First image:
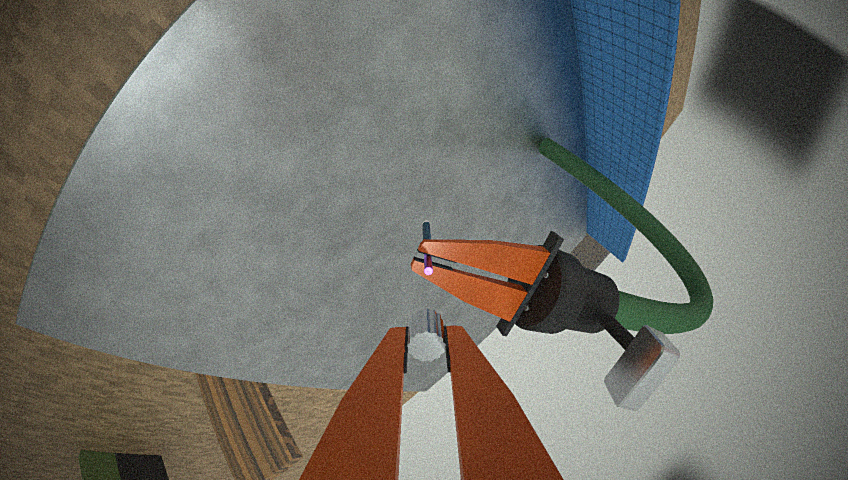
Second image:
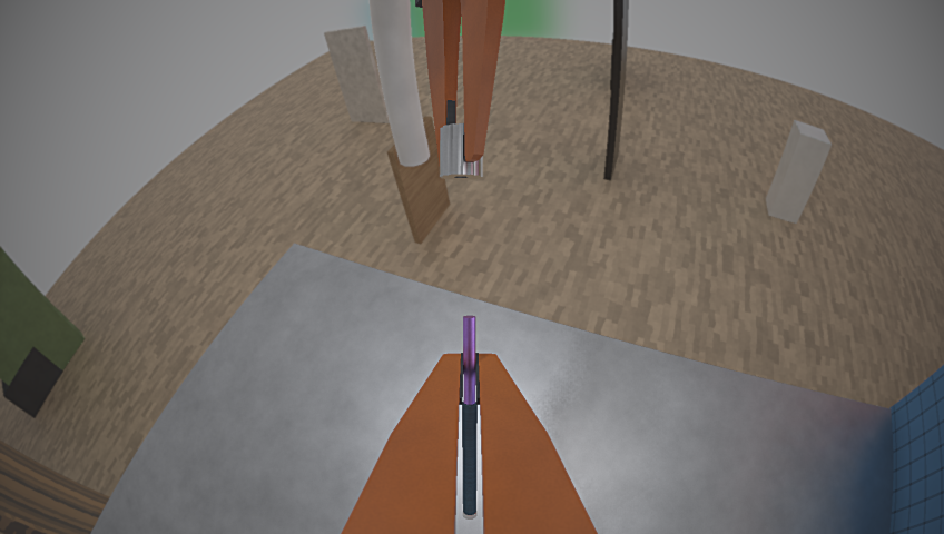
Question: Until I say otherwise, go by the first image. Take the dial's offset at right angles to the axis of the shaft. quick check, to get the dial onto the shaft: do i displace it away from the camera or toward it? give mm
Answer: toward the camera, 2.8 mm
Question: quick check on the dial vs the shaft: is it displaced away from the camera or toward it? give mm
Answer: away from the camera, 2.8 mm
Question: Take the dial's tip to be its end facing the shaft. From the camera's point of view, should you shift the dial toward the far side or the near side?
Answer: The near side
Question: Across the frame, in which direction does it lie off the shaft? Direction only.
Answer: left
